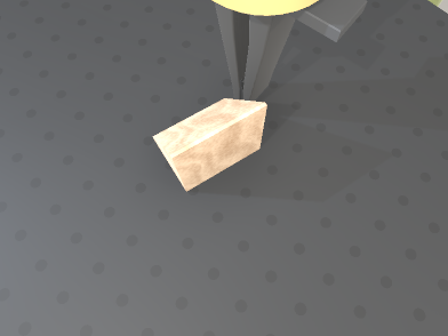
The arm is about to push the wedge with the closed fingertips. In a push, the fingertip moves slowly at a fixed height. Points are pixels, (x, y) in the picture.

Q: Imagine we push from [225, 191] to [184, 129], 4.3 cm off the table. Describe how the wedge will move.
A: It slides, and turns clockwise by about 25° (seen from above).
